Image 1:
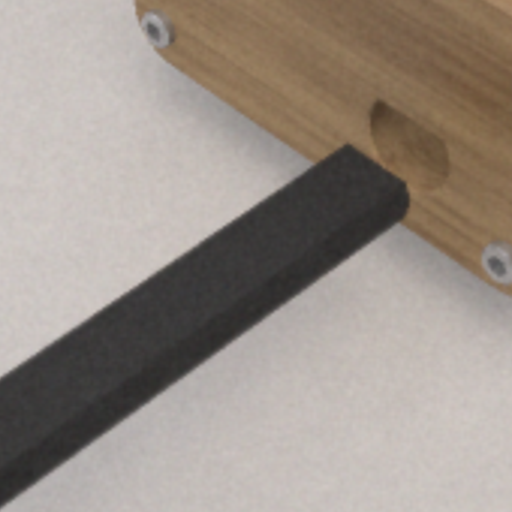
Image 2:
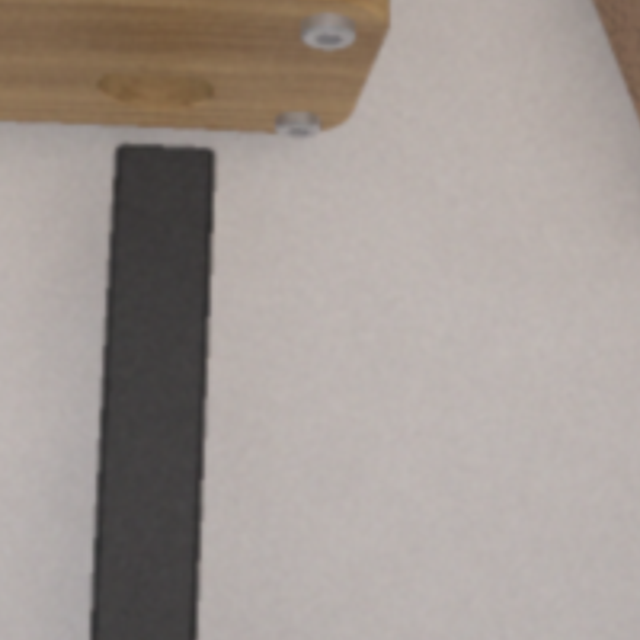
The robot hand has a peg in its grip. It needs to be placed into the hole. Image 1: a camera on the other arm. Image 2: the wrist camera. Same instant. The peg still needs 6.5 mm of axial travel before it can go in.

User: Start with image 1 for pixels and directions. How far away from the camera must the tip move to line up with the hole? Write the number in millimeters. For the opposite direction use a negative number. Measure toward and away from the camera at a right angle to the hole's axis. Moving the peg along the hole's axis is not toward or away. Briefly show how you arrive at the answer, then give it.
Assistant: Image 1: tip at (373, 182), hole at (407, 146)
Image 2: tip at (165, 154), hole at (155, 90)
Let g be the gap along the axis, d the offset away from image 1's camera, and s the offset downward in image 1
s ≈ 1.0 mm
In image 1 it looks 4.9 mm out along the axis: 0.81 g + 0.59 d = 4.9
In image 2 it looks 1.2 mm across the axis (right is positive): -0.54 d + 0.84 s = 1.2
Solving: g = 6.5 mm, d = -0.7 mm
So: 0.7
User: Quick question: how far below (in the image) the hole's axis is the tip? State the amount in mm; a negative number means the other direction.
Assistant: 1.0
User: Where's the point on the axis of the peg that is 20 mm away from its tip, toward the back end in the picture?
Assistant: (235, 278)
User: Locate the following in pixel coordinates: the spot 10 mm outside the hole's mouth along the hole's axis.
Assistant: (342, 192)
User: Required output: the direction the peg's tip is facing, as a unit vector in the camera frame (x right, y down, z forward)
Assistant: [0.73, -0.52, 0.45]
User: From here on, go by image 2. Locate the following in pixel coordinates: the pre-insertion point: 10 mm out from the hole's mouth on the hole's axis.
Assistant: (150, 188)
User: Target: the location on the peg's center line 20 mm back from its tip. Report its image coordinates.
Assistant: (155, 360)
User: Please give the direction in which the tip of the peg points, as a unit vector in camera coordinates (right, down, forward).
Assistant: [0.04, -0.98, 0.19]
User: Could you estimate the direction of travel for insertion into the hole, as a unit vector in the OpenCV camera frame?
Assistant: [0.04, -0.98, 0.18]
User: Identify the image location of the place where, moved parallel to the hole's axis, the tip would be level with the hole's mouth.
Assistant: (168, 90)
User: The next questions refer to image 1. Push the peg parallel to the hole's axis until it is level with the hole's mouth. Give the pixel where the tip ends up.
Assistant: (416, 152)
